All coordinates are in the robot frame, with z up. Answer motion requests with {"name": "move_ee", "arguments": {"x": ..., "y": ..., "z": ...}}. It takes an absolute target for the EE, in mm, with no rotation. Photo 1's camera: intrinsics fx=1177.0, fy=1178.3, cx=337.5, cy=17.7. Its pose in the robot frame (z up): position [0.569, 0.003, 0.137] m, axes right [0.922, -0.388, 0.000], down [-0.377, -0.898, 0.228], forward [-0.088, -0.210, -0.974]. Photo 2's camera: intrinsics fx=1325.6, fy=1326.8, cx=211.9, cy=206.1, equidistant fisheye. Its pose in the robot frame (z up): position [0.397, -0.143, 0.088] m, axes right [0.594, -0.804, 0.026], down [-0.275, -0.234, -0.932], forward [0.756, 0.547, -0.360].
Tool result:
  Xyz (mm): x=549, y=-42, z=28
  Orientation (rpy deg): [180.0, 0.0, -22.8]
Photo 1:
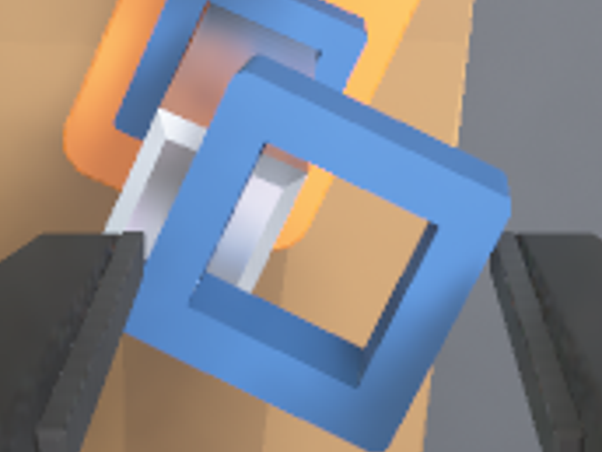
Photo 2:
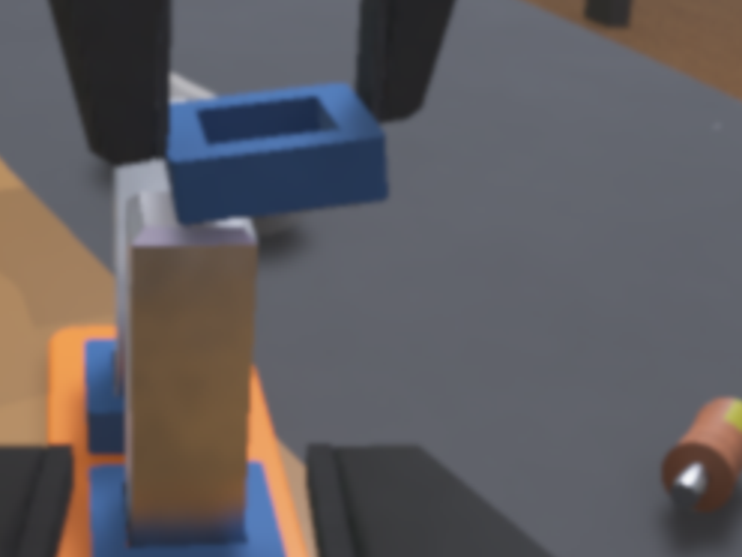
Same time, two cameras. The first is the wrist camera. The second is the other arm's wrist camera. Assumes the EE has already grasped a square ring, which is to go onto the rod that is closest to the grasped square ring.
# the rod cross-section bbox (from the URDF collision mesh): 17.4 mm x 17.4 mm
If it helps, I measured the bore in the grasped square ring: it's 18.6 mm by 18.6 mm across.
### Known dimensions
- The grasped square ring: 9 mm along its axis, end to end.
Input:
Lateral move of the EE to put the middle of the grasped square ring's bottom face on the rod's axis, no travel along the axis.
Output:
{"name": "move_ee", "arguments": {"x": 537, "y": -36, "z": 28}}
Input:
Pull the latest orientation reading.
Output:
[180.0, 0.0, -22.8]
